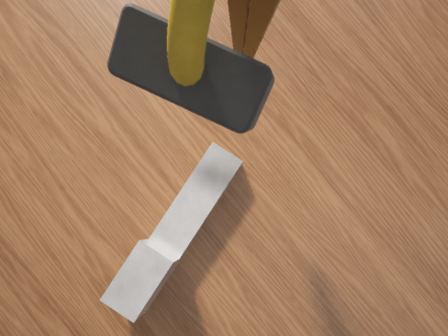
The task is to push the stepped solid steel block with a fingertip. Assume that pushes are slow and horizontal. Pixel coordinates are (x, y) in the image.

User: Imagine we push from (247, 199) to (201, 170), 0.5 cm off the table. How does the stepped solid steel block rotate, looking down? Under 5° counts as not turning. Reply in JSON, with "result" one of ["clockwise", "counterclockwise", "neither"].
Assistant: {"result": "counterclockwise"}
